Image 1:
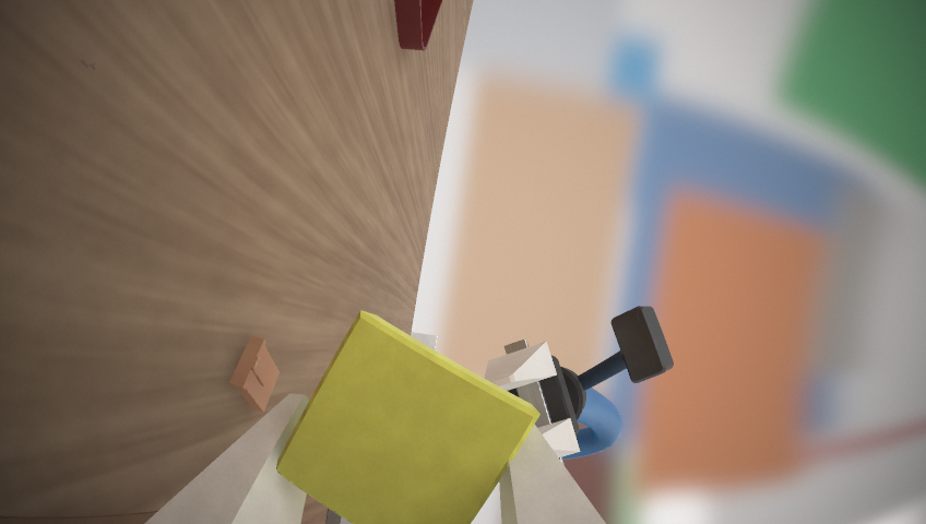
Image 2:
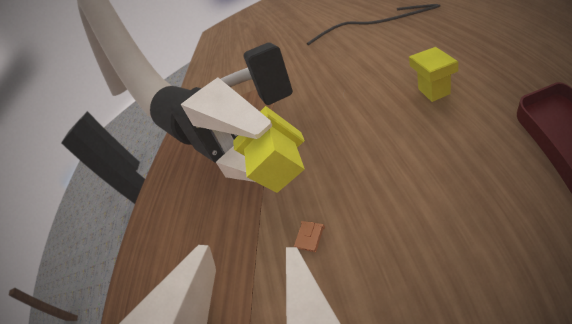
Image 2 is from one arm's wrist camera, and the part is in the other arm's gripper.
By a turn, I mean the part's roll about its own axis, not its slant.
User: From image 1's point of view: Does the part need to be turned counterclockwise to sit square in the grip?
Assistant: Yes

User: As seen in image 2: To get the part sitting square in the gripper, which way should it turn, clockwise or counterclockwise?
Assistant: Clockwise

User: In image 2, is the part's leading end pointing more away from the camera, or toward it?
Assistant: Toward

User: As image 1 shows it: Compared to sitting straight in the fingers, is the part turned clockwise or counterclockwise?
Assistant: Clockwise

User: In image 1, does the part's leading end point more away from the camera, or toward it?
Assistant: Away
